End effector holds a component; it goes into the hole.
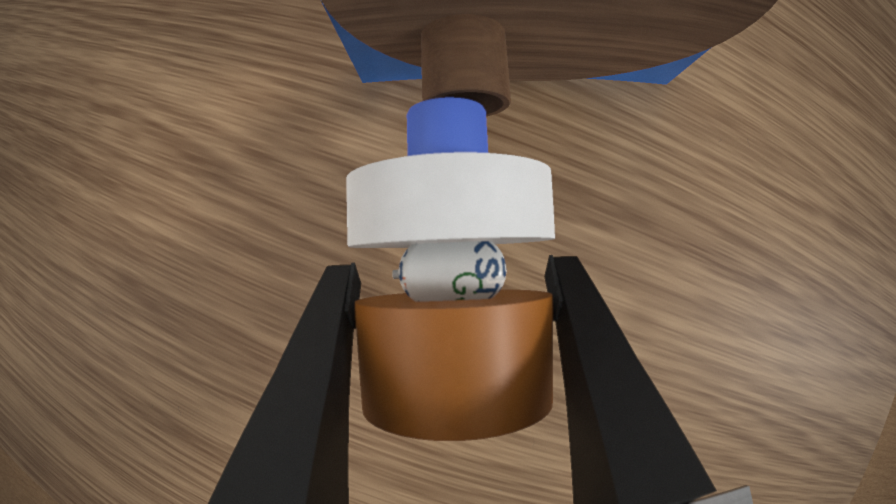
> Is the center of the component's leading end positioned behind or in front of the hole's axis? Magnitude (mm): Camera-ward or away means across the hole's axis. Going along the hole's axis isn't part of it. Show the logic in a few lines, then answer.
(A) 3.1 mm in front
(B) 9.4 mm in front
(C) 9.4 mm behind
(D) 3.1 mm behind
Tip at (446, 111), hole at (466, 105)
Gap along the axis ≈ 4.8 mm
Pushed straight in, it lands at (445, 94)
Its miss has a component of 11.9 px toward the viewer
Scale that way ≈ 1.27 px/mm
Offset = 11.9 / 1.27 = 9.4 mm
=> B
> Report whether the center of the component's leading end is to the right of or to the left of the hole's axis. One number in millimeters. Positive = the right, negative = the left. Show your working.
Tip at (446, 111), hole at (466, 105)
Gap along the axis ≈ 4.8 mm
Pushed straight in, it lands at (445, 94)
Its miss has a component of 20.7 px to the left
Scale that way ≈ 3.64 px/mm
Offset = 20.7 / 3.64 = 5.7 mm
=> -5.7
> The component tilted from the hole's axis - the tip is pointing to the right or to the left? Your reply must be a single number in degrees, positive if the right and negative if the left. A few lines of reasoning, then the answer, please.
Tip at (446, 111)
50 mm back along its center line: (453, 303)
If it were straight, that would be at (453, 303)
The difference has a component of 0.6 px to the right
At about 3.96 px/mm, that's 0.6 / 3.96 = 0.2 mm
Its tail end leans asin(0.2 / 50) = 0° that way
=> 0
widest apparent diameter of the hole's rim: 73 px
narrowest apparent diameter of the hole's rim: 25 px
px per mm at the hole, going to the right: 3.5
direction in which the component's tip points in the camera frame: [-0.04, -1.00, 0.02]
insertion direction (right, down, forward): [-0.04, -1.00, 0.02]
